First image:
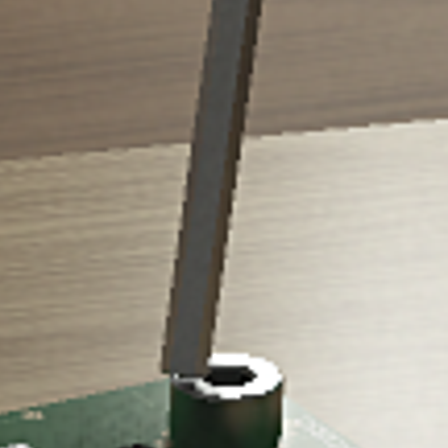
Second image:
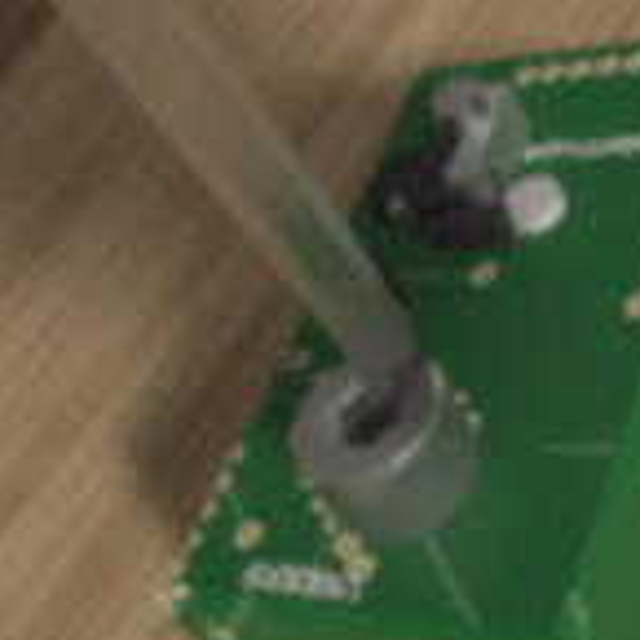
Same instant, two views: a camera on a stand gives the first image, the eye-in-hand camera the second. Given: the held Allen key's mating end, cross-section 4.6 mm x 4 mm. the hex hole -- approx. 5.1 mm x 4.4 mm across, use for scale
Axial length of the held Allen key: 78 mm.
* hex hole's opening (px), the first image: (226, 374)
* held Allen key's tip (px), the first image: (183, 376)
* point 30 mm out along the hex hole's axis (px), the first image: (238, 69)
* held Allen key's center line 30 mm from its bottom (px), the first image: (229, 55)
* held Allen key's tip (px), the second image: (383, 343)
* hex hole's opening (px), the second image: (363, 412)
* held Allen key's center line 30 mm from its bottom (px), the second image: (195, 94)
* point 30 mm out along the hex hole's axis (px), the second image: (105, 48)
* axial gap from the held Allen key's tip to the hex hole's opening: 0.8 mm
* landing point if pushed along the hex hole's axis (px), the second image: (389, 352)
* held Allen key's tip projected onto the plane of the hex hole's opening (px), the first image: (182, 384)
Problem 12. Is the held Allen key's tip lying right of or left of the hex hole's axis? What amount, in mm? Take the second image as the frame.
right, 3.5 mm
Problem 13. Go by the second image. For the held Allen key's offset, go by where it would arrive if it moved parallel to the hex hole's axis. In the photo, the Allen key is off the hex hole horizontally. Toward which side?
The right side
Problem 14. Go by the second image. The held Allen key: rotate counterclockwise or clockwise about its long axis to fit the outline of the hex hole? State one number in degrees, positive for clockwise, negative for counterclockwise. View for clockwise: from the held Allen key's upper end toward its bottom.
-7
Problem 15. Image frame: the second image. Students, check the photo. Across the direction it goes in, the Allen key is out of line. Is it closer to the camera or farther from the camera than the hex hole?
Farther
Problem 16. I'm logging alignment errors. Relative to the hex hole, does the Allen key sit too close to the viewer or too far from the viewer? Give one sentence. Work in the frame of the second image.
It sits too far from the viewer.
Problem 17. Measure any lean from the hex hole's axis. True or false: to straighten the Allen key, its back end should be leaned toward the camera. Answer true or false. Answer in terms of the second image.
false
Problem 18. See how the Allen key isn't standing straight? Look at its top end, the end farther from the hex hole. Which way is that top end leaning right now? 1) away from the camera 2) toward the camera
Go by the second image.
2
